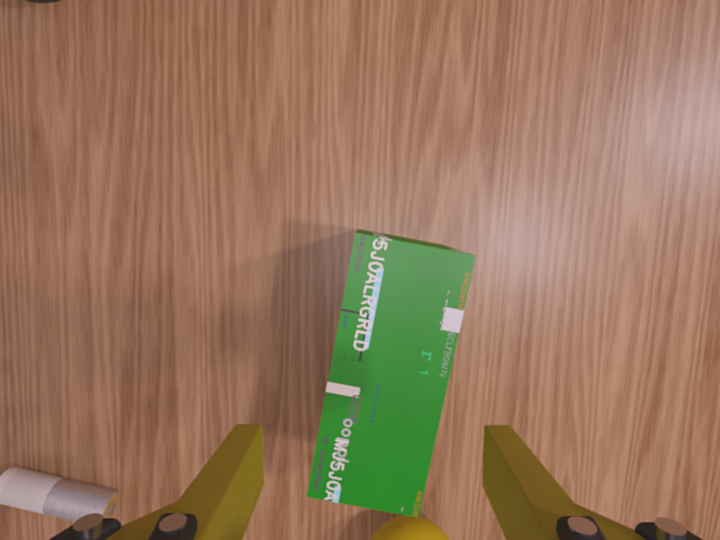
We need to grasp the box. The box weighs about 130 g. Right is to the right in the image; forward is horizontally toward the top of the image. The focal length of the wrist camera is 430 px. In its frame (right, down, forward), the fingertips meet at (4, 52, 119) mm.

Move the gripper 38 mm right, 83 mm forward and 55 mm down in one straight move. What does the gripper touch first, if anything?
Nothing
